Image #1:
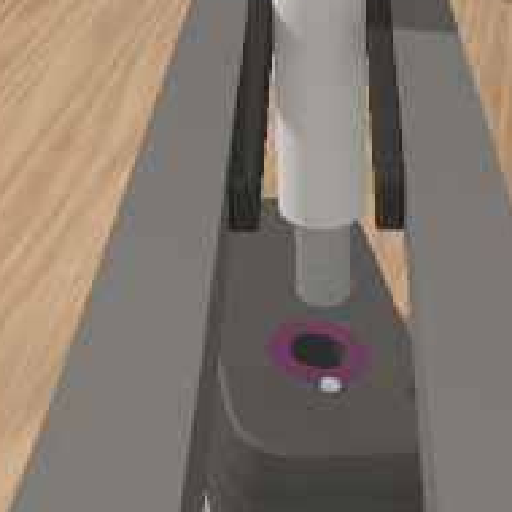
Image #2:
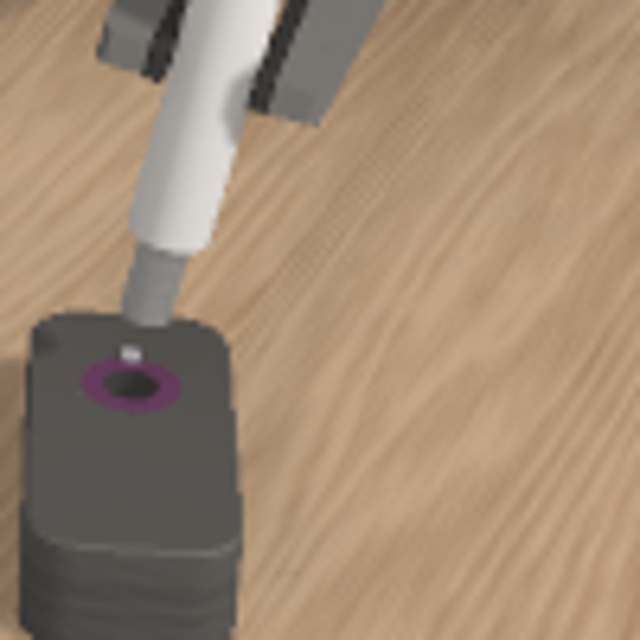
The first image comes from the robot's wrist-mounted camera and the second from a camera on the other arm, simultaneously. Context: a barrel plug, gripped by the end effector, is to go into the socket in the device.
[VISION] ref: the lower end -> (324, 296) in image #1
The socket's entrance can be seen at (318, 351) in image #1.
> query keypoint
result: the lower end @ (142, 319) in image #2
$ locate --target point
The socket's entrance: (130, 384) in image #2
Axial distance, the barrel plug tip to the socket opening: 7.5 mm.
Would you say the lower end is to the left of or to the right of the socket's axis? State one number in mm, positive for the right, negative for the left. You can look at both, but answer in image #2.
0.7

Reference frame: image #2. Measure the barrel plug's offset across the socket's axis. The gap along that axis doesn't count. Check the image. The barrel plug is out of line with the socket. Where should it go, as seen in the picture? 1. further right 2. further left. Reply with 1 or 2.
2
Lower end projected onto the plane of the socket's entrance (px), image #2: (138, 379)

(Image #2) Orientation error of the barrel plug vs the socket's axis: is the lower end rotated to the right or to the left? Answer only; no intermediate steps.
Left

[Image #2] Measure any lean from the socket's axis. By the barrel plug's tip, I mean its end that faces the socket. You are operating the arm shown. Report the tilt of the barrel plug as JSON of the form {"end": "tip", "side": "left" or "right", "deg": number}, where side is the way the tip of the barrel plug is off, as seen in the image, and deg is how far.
{"end": "tip", "side": "left", "deg": 10}
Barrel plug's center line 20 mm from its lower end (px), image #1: (321, 124)
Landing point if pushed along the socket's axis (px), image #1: (312, 357)
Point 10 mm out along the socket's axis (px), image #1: (333, 269)
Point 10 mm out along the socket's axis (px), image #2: (136, 304)
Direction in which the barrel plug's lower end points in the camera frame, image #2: [-0.16, 0.88, 0.44]

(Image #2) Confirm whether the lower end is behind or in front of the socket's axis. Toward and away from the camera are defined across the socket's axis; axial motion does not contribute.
Behind

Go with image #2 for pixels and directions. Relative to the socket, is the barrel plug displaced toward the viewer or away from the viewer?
Away from the viewer
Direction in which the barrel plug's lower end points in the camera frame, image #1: [0.01, 0.92, 0.39]
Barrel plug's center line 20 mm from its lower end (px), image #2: (189, 156)

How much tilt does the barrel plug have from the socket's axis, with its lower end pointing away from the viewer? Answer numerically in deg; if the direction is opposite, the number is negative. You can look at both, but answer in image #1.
4

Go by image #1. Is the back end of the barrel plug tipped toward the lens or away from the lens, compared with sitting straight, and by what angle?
Toward the lens, 4°
